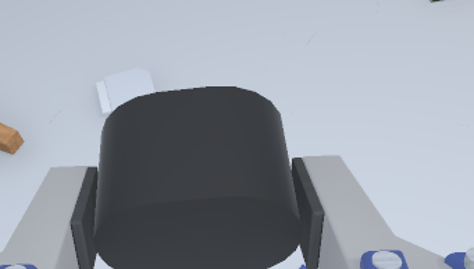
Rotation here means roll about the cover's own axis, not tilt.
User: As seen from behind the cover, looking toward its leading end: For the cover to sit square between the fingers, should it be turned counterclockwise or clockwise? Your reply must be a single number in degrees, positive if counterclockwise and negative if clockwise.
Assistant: -4
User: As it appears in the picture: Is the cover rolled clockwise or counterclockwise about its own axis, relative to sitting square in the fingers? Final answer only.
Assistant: Counterclockwise
